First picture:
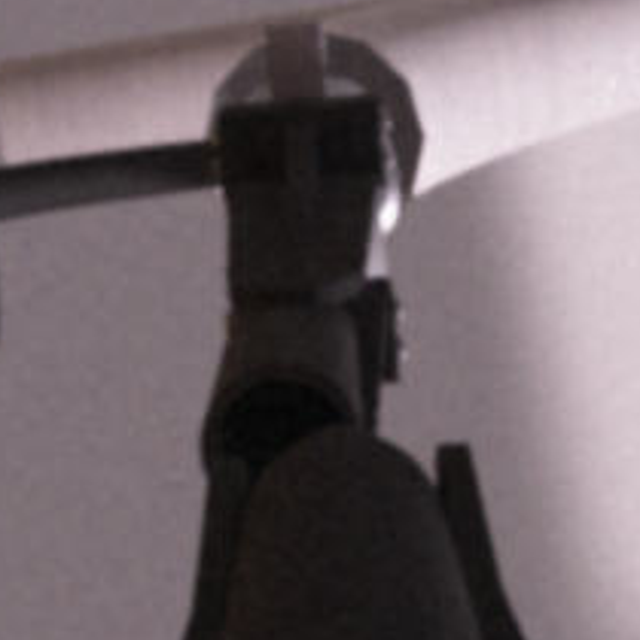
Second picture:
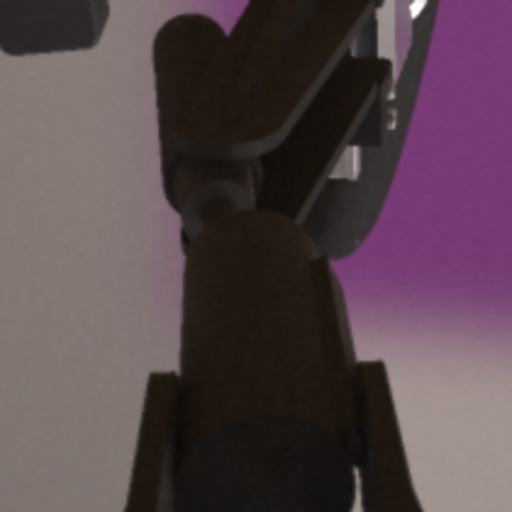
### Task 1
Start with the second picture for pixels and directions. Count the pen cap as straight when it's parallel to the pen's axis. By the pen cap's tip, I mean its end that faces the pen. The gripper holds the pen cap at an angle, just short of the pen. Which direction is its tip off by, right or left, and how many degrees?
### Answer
Right, 4.4 degrees

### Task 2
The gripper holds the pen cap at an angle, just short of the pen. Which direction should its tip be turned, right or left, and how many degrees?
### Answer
Left, 4.4 degrees

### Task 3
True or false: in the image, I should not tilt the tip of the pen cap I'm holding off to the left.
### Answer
False

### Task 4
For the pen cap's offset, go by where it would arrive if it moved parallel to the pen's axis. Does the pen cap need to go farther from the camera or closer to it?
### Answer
Farther from the camera, by 7 mm.

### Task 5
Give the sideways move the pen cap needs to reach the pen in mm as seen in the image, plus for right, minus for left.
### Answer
-3 mm

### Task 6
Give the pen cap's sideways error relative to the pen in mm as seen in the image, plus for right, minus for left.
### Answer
+3 mm
